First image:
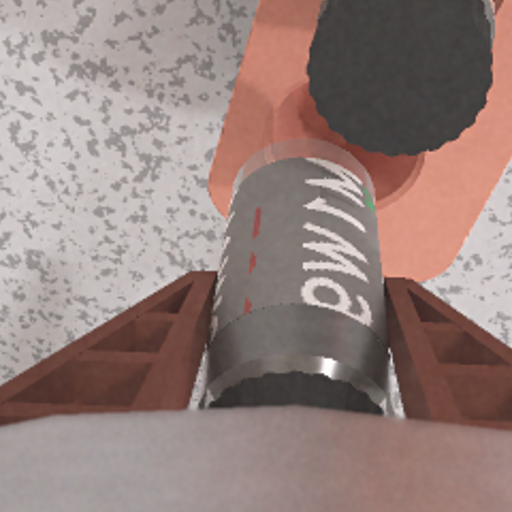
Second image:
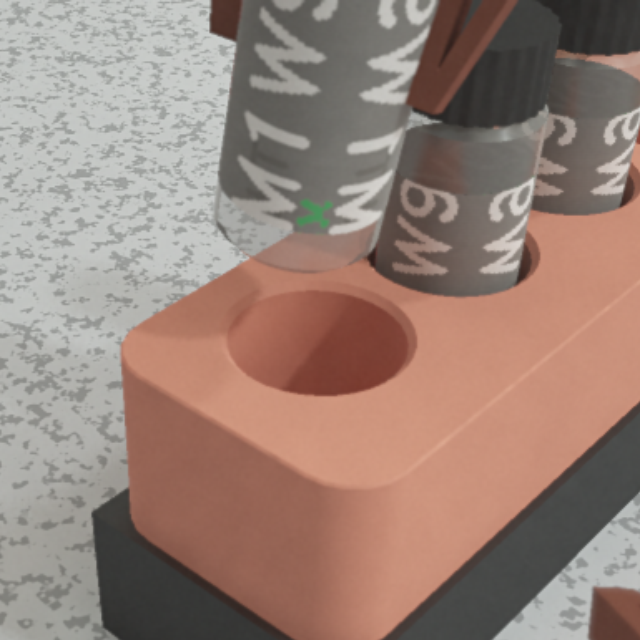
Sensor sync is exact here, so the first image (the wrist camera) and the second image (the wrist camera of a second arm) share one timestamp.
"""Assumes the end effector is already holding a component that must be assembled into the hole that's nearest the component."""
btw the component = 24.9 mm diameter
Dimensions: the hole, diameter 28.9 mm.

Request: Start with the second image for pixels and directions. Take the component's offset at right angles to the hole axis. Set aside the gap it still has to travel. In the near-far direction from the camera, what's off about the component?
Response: It's too far from the camera.
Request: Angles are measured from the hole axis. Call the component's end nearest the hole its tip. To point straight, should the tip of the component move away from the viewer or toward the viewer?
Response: toward
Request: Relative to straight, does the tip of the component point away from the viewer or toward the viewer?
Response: away
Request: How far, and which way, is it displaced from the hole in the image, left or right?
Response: 4.6 mm left
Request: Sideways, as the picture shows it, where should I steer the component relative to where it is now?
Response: Further right
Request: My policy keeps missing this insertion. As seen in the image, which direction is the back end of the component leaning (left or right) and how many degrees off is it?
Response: Right, 7 degrees
